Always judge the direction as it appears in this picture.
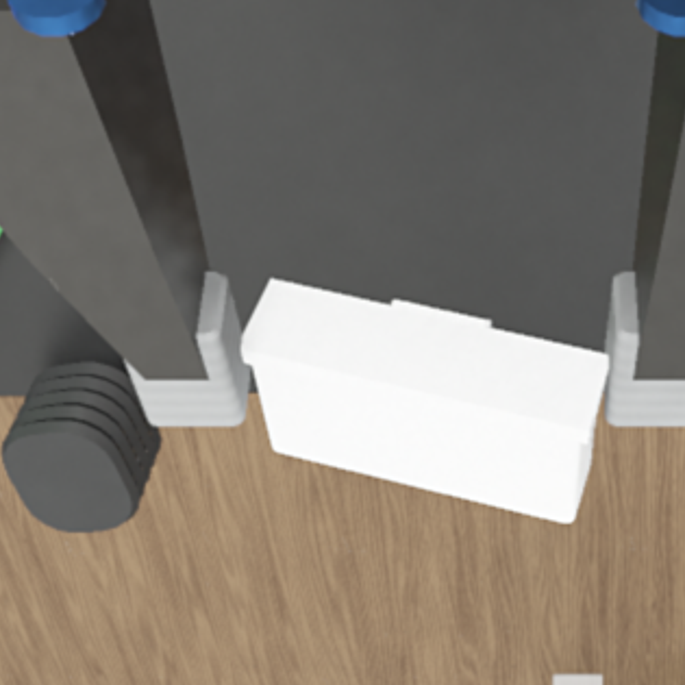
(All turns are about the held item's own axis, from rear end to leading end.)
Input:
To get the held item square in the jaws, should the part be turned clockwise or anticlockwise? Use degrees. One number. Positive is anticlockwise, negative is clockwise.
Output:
16.2
